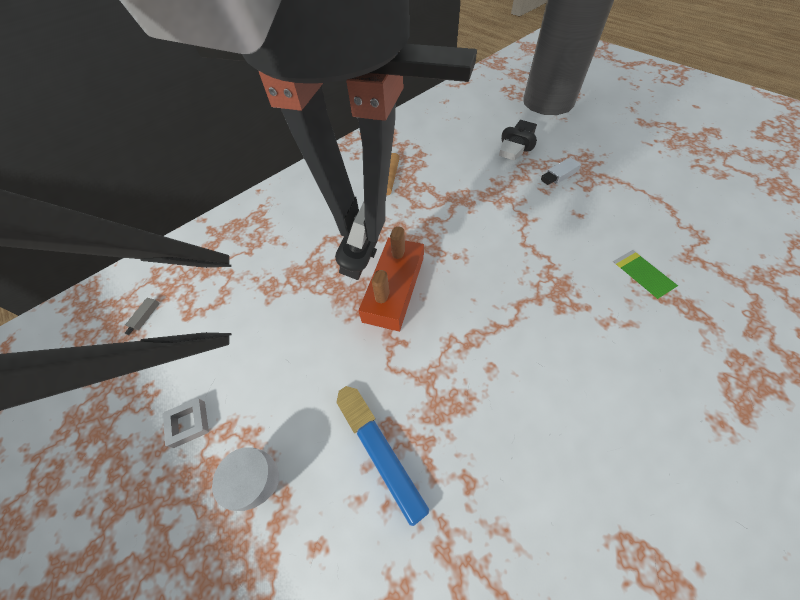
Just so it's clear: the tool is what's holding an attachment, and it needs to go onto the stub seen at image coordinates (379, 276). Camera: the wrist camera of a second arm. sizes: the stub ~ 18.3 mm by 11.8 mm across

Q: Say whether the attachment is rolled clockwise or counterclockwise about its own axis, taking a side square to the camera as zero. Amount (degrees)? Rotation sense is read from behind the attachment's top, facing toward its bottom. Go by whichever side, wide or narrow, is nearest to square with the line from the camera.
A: Clockwise, 10.1 degrees
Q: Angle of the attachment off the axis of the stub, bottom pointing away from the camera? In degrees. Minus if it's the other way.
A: +8.7
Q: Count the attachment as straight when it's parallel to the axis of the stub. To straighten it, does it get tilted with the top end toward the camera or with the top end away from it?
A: Top away
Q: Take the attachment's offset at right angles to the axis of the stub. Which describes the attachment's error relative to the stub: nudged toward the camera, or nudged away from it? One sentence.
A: It's nudged away from the camera.
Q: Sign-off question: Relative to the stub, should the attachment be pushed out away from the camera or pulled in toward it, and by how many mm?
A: In toward the camera, 16 mm
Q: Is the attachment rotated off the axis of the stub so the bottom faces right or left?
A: Left
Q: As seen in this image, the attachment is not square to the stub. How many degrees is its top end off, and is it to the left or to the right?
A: 14.7 degrees, to the right
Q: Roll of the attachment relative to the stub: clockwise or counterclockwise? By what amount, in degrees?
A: 0.0 degrees
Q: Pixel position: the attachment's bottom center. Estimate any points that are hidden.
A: x=353, y=265
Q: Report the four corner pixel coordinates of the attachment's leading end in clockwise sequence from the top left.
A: x=348, y=251, x=367, y=258, x=358, y=280, x=338, y=273
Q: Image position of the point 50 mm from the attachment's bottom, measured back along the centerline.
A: x=360, y=231
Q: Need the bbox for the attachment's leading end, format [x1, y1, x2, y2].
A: [338, 251, 367, 280]
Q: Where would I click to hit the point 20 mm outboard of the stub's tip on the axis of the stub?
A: x=376, y=262
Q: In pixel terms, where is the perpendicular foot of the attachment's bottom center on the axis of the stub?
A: x=378, y=274
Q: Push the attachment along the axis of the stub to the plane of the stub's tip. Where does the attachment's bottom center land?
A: x=353, y=267
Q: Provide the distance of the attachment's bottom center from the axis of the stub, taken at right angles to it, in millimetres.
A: 26 mm
